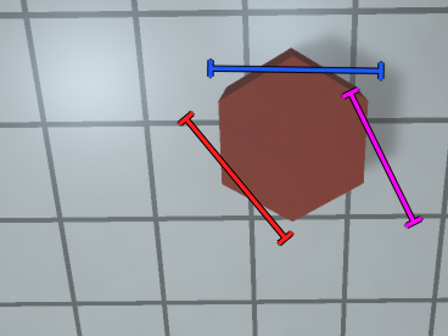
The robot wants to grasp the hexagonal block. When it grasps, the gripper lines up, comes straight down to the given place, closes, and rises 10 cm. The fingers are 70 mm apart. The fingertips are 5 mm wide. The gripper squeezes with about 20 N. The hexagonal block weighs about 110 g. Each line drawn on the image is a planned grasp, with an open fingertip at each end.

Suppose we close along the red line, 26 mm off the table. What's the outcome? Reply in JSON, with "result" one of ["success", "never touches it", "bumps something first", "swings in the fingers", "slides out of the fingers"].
{"result": "slides out of the fingers"}
